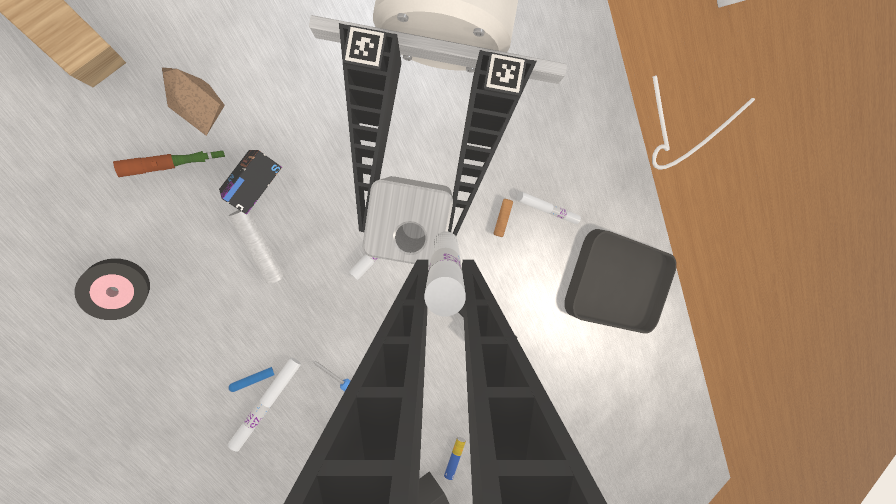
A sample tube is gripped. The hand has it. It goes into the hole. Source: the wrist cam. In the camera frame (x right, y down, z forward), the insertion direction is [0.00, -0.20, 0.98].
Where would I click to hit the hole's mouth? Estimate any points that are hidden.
[410, 238]

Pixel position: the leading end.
[445, 242]

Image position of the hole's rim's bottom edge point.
[410, 253]

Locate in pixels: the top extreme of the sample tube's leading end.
[445, 232]

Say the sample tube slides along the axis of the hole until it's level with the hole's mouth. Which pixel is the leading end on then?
[445, 240]

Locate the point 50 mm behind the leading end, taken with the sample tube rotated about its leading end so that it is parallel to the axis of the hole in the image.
[446, 270]

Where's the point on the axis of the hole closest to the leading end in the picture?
[409, 240]

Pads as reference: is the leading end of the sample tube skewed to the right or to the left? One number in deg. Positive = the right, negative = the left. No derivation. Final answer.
0

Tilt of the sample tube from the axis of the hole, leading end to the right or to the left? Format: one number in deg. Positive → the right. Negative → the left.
0

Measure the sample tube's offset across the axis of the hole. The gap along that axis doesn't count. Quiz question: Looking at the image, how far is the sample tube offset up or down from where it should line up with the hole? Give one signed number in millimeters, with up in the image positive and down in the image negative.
-1 mm

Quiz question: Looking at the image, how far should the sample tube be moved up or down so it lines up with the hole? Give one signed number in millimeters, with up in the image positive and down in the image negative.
+1 mm

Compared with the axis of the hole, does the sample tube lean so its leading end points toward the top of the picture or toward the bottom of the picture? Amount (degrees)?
down, 1°

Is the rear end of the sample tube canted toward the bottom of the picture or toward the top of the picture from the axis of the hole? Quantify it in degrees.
up, 1°
